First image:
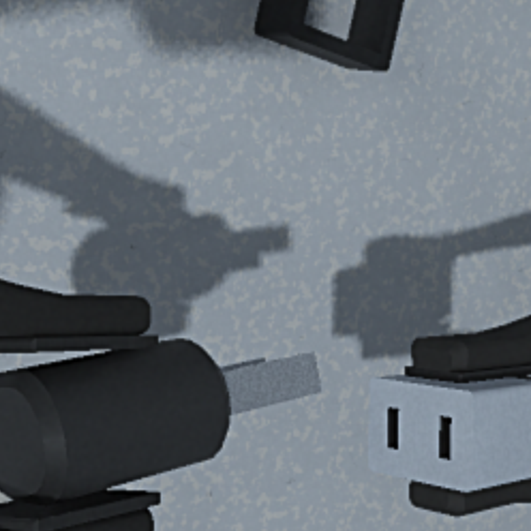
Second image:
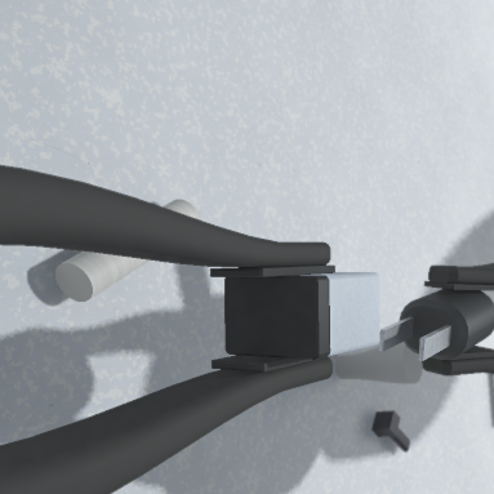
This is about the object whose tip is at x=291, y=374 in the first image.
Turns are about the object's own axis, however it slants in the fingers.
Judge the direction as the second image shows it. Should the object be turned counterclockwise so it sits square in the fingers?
Yes
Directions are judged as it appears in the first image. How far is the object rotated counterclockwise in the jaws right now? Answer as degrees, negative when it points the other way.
+5
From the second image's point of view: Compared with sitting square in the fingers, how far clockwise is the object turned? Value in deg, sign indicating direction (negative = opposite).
+5
